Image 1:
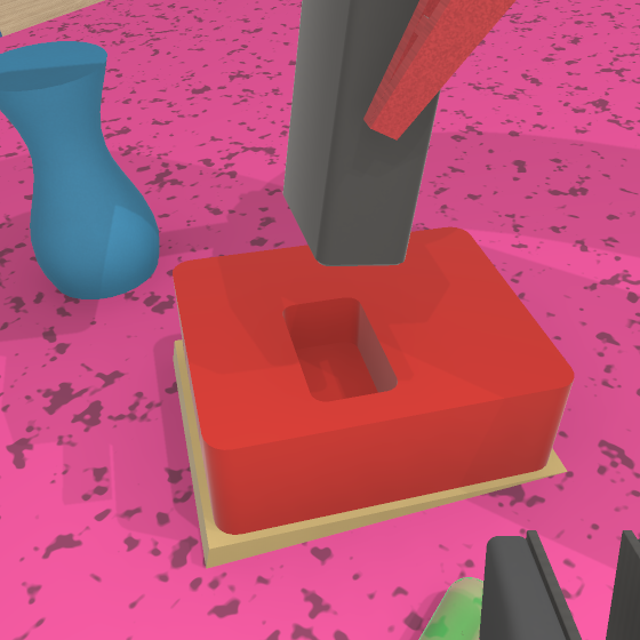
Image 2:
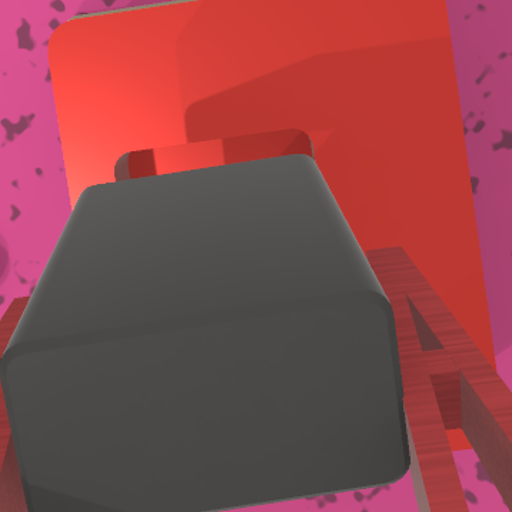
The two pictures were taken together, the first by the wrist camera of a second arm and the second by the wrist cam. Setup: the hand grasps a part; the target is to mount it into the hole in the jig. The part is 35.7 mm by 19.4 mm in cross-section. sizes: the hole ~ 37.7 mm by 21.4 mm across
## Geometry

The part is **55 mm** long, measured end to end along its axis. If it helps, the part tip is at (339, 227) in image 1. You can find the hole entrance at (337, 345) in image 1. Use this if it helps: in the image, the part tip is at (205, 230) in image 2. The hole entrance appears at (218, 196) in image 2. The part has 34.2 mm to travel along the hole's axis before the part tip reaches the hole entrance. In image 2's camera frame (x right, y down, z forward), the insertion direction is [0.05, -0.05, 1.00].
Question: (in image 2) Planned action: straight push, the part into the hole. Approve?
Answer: No. Swing the part's back end 5° to the left and 7° toward the top of the picture, pivoting on its leading end. Then push it straight in.

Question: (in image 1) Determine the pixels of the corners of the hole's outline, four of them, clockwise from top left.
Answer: (280, 307), (356, 295), (402, 388), (314, 404)

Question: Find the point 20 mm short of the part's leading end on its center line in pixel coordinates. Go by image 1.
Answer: (353, 140)

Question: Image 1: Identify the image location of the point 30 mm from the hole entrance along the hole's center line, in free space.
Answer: (340, 244)

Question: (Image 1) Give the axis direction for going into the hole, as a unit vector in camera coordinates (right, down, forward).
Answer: [-0.03, 0.76, 0.65]

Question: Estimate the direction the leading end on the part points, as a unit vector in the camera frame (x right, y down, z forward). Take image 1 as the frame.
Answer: [-0.14, 0.81, 0.56]

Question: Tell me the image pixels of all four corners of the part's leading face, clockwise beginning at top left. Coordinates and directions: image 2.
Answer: (82, 190), (309, 155), (325, 268), (103, 302)

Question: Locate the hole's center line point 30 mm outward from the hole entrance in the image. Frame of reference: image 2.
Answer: (205, 225)

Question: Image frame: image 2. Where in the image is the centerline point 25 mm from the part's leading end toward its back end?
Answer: (206, 292)

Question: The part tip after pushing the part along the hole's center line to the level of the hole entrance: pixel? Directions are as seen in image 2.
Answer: (219, 195)

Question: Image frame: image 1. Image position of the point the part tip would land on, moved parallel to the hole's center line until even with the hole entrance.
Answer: (336, 344)
